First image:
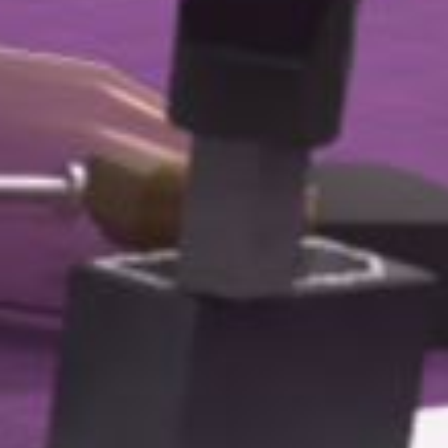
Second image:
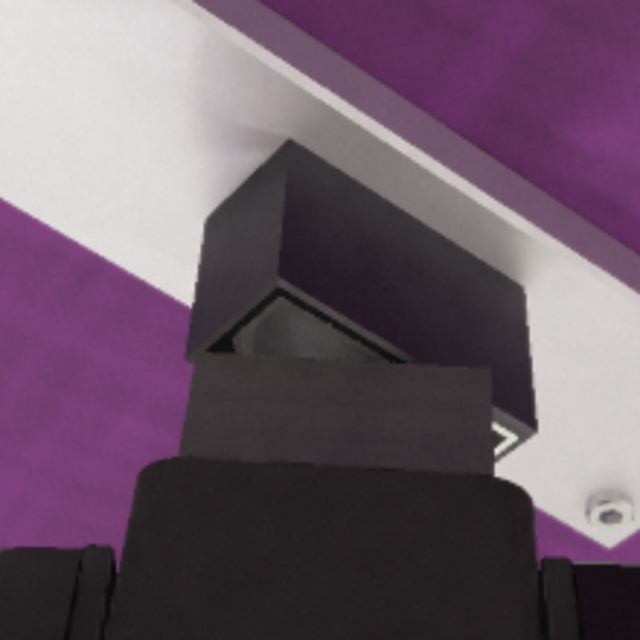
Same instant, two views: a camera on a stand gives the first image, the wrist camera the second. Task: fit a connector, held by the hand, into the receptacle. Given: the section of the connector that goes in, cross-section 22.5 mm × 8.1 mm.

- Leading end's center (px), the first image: [239, 262]
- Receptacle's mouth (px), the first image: [257, 267]
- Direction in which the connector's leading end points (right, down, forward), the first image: [-0.12, 0.95, 0.28]
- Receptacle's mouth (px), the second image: [363, 400]
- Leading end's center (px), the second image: [342, 394]
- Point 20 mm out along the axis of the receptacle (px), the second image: [358, 629]
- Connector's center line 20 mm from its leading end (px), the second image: [326, 620]
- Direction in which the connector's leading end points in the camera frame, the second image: [0.07, -0.55, 0.83]
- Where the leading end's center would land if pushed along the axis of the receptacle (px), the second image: [342, 389]
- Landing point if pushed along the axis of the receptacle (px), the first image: [238, 269]
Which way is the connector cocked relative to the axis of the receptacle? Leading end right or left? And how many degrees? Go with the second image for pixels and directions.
Right, 1°
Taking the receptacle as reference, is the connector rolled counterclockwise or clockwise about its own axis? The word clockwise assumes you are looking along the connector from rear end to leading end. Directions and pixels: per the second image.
Counterclockwise
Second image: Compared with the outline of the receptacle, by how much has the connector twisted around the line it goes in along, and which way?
Anticlockwise, 38°.
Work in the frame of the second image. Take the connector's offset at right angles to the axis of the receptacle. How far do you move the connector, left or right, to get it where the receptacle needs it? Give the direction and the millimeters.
1.7 mm right
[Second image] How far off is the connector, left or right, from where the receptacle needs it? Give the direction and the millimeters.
1.7 mm left
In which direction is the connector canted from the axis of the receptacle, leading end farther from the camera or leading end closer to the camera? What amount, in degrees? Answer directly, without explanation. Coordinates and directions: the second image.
Farther, 1°
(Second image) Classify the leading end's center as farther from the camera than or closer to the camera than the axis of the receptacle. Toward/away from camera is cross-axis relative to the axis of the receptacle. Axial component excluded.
Closer
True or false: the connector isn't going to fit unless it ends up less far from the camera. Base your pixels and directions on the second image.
False
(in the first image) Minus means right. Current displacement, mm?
1.2 mm
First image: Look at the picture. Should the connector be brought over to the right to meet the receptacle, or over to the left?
right
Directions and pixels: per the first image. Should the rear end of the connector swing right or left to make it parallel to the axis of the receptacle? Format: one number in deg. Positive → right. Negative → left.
1
